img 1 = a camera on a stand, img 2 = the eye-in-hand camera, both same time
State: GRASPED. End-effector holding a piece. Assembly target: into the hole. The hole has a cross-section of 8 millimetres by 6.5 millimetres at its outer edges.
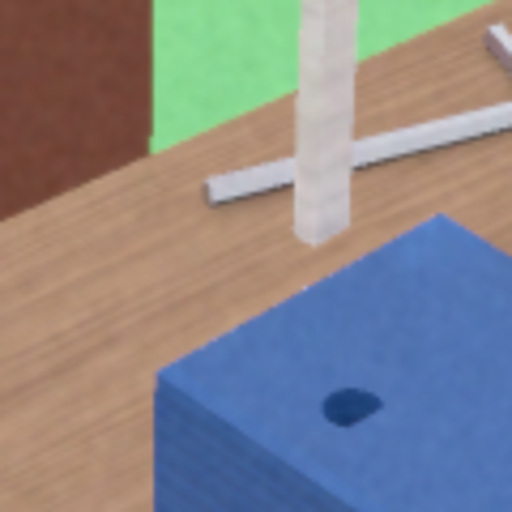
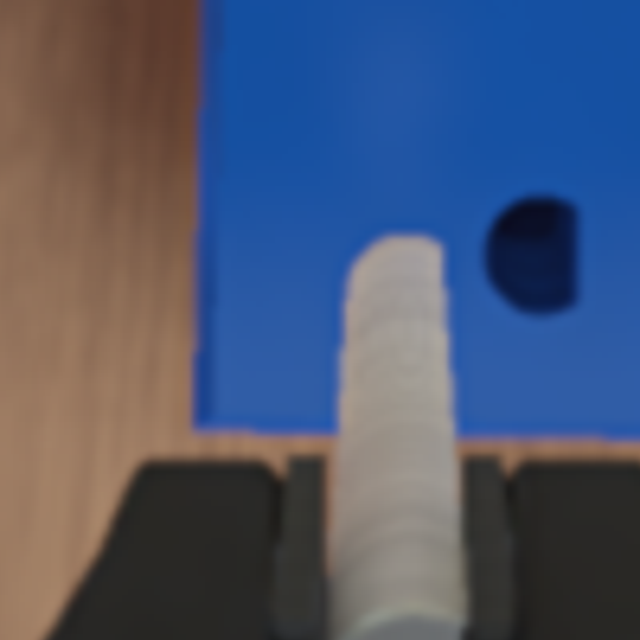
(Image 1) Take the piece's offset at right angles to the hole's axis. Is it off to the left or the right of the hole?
left
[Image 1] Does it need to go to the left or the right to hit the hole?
right
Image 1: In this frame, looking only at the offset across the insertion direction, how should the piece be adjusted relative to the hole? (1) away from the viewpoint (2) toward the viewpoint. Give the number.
2
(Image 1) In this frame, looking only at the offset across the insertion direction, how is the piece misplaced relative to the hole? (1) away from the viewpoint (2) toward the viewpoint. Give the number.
1
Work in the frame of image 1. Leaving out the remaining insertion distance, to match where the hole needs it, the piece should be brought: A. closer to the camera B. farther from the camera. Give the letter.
A
